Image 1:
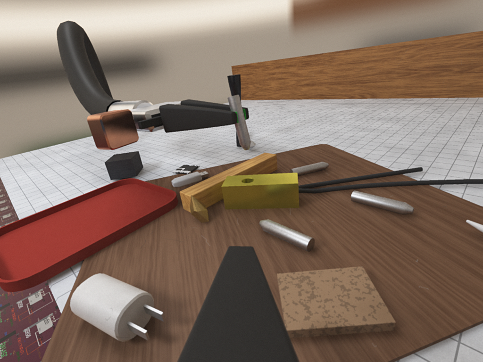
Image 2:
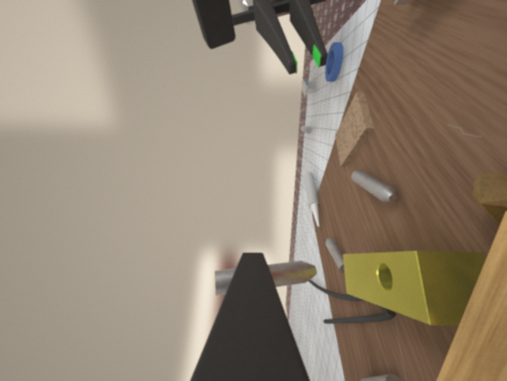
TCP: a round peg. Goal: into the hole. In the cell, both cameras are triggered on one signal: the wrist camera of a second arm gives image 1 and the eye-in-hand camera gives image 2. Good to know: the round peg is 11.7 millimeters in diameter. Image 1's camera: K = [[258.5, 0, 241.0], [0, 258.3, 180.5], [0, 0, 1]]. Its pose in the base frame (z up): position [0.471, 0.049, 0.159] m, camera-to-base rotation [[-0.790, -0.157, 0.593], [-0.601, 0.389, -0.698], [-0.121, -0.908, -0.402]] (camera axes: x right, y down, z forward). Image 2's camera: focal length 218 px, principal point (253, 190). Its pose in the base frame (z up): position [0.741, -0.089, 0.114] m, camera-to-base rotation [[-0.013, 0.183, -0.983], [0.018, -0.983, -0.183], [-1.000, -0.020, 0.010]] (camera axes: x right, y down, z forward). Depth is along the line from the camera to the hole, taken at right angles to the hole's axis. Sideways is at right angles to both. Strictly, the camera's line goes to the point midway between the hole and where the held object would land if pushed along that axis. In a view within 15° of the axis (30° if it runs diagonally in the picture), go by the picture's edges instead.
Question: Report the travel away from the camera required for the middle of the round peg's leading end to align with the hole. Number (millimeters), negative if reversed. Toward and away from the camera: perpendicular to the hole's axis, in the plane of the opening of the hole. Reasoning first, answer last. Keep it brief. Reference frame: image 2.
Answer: Image 2: tip at (314, 270), hole at (384, 276)
Image 1: tip at (247, 149), hole at (247, 180)
Let g be the gap along the axis, d the offset away from image 2's camera, and s the offset downward in image 2
s ≈ -2.6 mm
In image 2 it looks 33.0 mm out along the axis: 0.87 g + 0.49 d + 0.01 s = 33.0
In image 1 it looks 3.1 mm across the axis (right is positive): 0.99 d + 0.14 s = 3.1
Solving: g = 36.0 mm, d = 3.5 mm
So: -3.5
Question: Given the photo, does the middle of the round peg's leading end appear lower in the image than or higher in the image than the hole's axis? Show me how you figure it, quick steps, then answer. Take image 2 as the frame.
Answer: Tip at (314, 270), hole at (384, 276)
Gap along the axis ≈ 35.8 mm
Pushed straight in, it lands at (379, 271)
Its miss has a component of 5.2 px up in the image
Scale that way ≈ 2.01 px/mm
Offset = 5.2 / 2.01 = 2.6 mm
So: higher
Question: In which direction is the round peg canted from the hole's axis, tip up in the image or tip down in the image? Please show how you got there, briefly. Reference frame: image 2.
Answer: Tip at (314, 270)
50 mm back along its center line: (223, 281)
If it were straight, that would be at (224, 267)
The difference has a component of 13.7 px down in the image
At about 2.02 px/mm, that's 13.7 / 2.02 = 6.8 mm
Its back end leans asin(6.8 / 50) = 8° that way, so its tip points up in the image
So: up
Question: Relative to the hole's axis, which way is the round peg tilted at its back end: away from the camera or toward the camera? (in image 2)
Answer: toward
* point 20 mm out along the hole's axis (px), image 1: (245, 163)
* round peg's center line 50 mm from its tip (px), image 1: (234, 100)
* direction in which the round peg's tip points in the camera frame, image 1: [0.26, 0.93, 0.25]
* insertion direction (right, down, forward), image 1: [0.12, 0.91, 0.40]
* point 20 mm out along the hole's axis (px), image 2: (346, 275)
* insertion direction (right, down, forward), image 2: [1.00, 0.02, -0.01]
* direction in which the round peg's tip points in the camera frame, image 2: [0.98, -0.05, 0.18]
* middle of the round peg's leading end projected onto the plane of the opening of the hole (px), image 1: (250, 181)
